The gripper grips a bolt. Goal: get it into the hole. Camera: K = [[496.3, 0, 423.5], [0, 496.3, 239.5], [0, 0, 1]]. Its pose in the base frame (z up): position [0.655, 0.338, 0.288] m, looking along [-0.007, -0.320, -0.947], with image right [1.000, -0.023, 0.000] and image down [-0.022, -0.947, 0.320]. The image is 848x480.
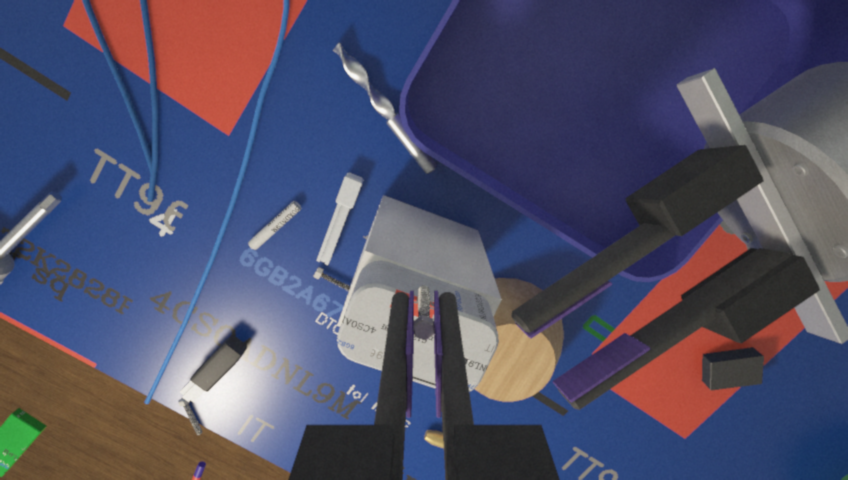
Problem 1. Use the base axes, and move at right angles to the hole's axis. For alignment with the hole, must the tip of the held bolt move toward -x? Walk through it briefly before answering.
Move to the right ≈ 12.0 mm, along [1.00, 0.06, 0.00]
Move further from the camera ≈ 34.6 mm, along [0.06, -1.00, 0.00]
x: 12.0 × 1.0 + 34.6 × 0.06 = 14.1 mm
Answer: no
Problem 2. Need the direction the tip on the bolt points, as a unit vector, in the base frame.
[0.00, 0.00, -1.00]
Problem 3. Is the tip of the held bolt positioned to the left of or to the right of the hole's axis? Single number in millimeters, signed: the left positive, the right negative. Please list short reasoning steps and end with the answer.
Tip at (424, 290), hole at (462, 362)
Gap along the axis ≈ 6.5 mm
Pushed straight in, it lands at (424, 282)
Its miss has a component of 32.1 px to the left
Scale that way ≈ 2.66 px/mm
Offset = 32.1 / 2.66 = 12.1 mm
Answer: 12.1
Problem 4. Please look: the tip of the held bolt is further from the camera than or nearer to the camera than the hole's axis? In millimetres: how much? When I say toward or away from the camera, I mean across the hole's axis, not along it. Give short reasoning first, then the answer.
Tip at (424, 290), hole at (462, 362)
Gap along the axis ≈ 6.5 mm
Pushed straight in, it lands at (424, 282)
Its miss has a component of 82.2 px nearer to the camera
Scale that way ≈ 2.38 px/mm
Offset = 82.2 / 2.38 = 34.5 mm
Answer: 34.5 mm nearer
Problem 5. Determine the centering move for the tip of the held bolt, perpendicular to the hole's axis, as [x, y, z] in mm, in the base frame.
[14.1, -33.8, 0.0]
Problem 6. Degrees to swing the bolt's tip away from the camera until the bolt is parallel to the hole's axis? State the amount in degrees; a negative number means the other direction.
0
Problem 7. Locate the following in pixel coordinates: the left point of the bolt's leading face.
(418, 290)
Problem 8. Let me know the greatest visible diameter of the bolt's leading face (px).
11
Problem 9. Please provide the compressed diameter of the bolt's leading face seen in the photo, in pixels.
10
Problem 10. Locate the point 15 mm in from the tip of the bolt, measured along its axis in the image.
(424, 309)
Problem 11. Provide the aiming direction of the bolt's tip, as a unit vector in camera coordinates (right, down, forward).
[0.00, -0.32, 0.95]
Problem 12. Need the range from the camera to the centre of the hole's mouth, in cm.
19.8 cm
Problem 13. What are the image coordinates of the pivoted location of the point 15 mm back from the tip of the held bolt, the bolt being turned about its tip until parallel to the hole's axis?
(424, 309)
